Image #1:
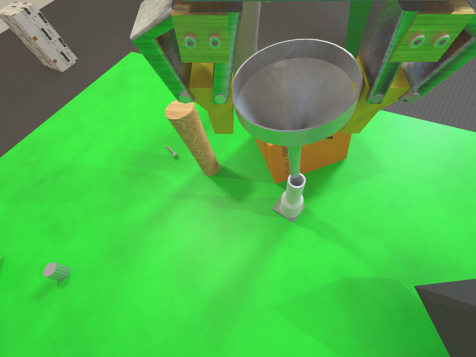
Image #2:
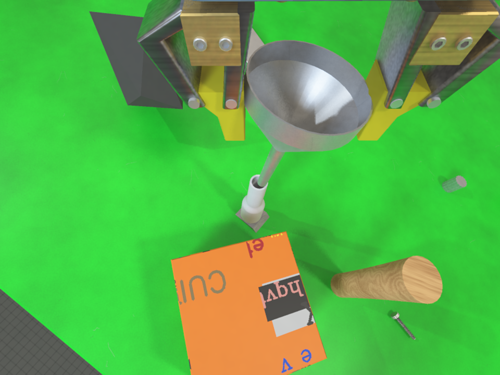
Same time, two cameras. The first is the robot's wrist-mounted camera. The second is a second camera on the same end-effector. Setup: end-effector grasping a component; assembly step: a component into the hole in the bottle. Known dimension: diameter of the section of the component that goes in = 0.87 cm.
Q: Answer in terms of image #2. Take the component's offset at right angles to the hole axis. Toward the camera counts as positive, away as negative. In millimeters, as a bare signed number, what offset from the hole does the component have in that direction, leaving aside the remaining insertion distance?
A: 2.3

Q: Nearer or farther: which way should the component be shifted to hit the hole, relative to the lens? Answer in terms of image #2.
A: Farther

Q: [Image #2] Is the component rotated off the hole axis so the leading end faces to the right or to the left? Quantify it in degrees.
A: 6° left

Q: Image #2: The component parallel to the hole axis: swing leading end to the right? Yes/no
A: yes

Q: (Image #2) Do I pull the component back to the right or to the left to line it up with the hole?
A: left

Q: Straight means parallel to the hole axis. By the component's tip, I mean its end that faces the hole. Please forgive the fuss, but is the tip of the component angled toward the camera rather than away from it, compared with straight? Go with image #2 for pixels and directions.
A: Yes

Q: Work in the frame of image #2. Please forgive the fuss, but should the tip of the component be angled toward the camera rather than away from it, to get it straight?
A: No
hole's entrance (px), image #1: (296, 180)
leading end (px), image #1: (294, 173)
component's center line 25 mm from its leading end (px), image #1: (294, 155)
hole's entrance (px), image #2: (258, 182)
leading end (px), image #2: (262, 182)
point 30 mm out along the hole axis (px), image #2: (264, 159)
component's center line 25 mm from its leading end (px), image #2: (271, 163)
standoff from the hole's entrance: 0.0048 m
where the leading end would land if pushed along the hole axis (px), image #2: (261, 185)
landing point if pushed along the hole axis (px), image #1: (294, 176)

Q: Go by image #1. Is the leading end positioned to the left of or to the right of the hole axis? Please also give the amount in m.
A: 0.0023 m left

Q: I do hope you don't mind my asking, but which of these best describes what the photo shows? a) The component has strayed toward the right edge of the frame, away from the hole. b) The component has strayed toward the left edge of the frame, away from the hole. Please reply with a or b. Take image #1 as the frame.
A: b
